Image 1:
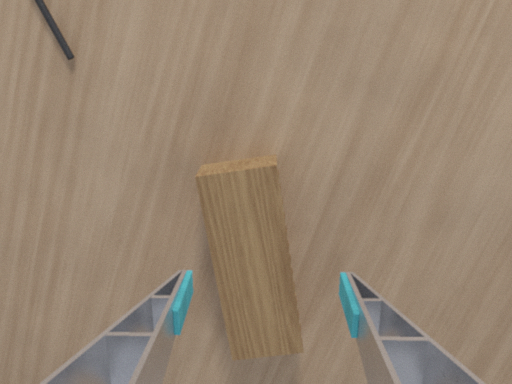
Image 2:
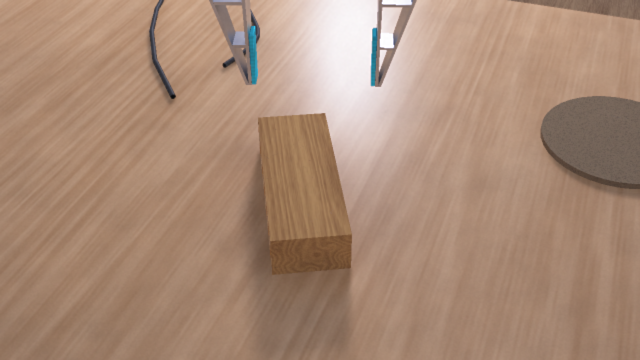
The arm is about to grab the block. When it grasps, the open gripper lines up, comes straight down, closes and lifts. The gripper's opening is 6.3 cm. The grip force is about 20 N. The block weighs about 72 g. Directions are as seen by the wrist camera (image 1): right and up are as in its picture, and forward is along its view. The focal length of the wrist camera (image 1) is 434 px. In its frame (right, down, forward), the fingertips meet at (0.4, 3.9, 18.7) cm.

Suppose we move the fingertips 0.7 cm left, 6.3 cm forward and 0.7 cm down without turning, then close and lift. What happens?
It's held firmly, and lifts cleanly.

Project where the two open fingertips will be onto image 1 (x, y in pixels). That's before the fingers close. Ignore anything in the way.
(196, 271) and (305, 272)

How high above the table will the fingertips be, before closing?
1.5 cm

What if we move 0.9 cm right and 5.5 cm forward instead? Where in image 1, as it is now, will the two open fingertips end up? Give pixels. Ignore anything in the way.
(224, 260) and (337, 262)

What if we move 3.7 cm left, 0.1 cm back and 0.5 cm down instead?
(107, 292) and (253, 294)

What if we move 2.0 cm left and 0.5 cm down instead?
(146, 292) and (291, 294)

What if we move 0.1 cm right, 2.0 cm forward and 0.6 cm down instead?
(200, 285) and (332, 287)
